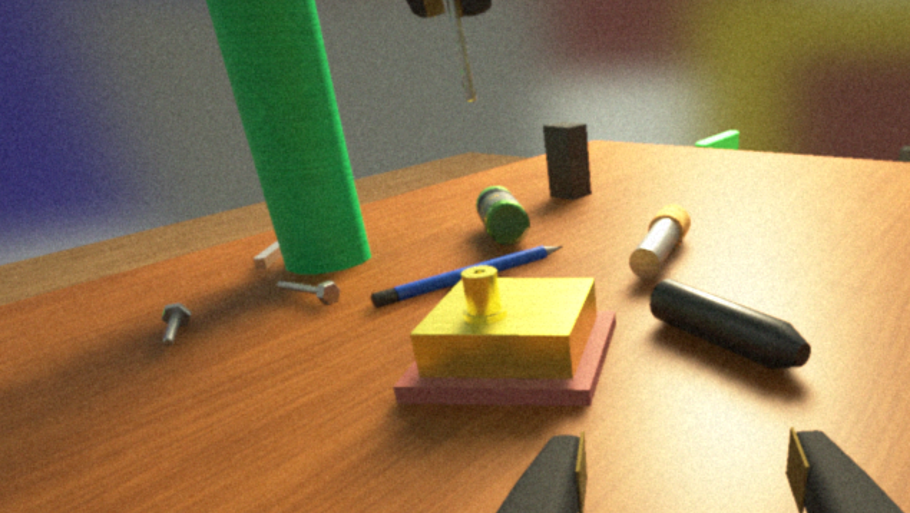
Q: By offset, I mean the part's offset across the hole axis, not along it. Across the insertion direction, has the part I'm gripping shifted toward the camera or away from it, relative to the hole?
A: It has shifted away from the camera.
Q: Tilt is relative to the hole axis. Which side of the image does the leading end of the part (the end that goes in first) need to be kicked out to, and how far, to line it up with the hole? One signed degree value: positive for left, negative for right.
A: 2°
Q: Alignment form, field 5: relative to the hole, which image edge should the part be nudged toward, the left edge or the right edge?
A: Left edge
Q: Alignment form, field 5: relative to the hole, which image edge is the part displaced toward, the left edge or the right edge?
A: Right edge
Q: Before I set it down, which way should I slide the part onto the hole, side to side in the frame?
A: Left
